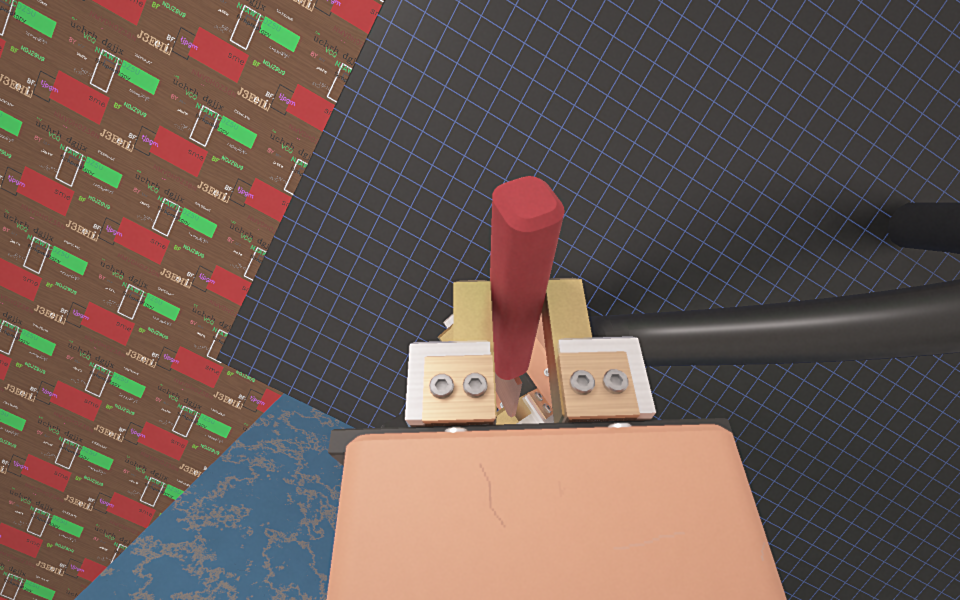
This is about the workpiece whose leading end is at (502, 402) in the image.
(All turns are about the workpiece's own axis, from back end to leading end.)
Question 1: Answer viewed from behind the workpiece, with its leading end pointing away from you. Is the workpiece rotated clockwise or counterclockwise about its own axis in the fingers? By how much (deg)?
23° counterclockwise
